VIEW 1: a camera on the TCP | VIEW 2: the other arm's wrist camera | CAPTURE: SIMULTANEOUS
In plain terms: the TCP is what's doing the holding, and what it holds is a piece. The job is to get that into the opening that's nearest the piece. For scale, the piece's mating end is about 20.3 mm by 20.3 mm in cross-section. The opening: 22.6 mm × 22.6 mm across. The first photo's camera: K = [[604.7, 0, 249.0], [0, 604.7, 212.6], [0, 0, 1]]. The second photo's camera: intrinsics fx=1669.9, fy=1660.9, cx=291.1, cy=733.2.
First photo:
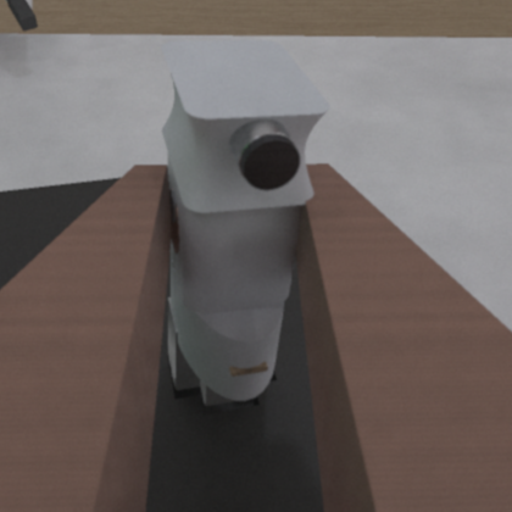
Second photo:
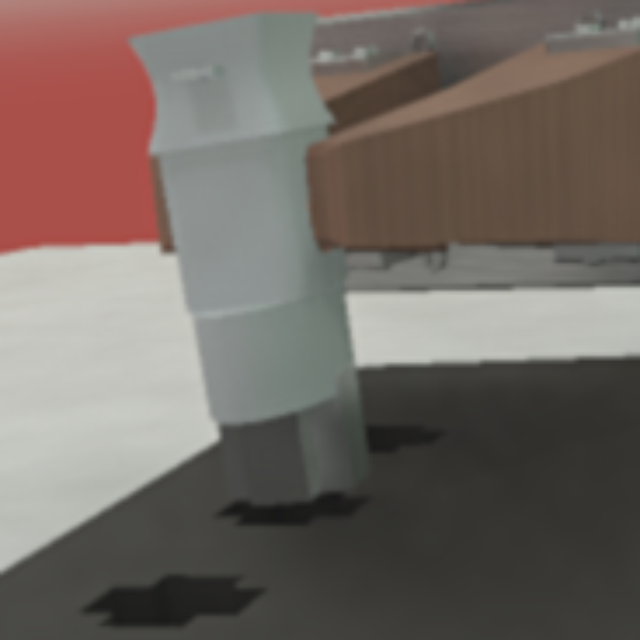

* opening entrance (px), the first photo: x=221, y=368
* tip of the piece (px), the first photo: x=217, y=366
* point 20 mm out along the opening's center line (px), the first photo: x=219, y=304
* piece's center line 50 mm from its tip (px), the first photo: x=232, y=172
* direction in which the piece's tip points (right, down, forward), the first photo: [-0.08, 0.81, 0.58]
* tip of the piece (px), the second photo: x=301, y=487
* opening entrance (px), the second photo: x=292, y=506
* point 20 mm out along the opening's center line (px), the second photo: x=281, y=378
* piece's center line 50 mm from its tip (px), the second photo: x=246, y=155
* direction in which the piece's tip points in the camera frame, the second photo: [0.16, 0.93, 0.34]
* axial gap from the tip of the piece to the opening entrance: 2.6 mm
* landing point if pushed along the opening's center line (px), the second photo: x=302, y=504
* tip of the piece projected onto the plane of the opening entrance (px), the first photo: x=217, y=373
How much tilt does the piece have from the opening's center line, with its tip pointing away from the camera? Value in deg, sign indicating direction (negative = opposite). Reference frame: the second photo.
-1.3
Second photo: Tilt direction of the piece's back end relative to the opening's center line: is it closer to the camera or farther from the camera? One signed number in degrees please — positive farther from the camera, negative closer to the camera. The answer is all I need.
1.3
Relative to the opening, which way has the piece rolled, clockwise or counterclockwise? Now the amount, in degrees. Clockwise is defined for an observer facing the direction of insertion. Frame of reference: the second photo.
counterclockwise, 1.3°
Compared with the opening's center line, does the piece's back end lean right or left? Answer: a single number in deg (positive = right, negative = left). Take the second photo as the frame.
-4.0
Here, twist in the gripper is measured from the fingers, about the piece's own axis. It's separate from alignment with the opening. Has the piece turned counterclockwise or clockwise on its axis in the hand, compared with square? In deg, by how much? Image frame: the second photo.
counterclockwise, 13.0°
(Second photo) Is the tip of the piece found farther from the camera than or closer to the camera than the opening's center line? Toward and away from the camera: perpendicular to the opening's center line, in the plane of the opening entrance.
farther
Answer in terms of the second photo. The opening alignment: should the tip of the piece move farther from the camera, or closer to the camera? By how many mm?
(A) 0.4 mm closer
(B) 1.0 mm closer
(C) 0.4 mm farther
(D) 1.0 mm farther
B
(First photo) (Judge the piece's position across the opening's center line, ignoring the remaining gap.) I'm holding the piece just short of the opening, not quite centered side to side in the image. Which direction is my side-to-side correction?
Rightward.
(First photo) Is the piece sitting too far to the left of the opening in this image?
Yes
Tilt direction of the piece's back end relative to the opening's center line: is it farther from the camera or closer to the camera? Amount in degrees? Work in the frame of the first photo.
farther, 0.9°
